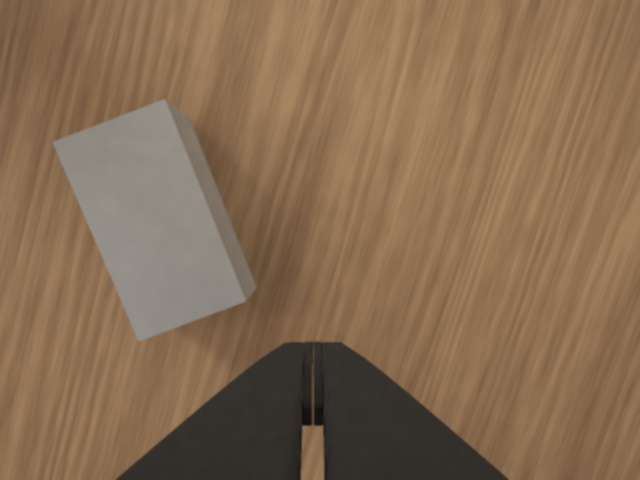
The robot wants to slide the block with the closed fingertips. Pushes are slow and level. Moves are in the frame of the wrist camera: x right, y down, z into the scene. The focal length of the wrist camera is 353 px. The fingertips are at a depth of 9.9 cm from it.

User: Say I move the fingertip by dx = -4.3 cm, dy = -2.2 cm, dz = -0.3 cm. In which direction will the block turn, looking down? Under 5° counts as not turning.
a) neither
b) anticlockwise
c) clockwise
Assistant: c

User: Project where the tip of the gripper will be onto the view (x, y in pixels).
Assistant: [155, 270]

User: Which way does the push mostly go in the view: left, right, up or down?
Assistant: left

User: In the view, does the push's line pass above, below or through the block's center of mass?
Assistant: Below it

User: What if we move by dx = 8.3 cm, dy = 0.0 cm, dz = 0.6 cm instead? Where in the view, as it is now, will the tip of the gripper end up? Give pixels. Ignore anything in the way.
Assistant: [595, 343]

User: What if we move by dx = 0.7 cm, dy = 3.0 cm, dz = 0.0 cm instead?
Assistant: [338, 458]

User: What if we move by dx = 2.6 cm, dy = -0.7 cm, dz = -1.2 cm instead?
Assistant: [415, 337]
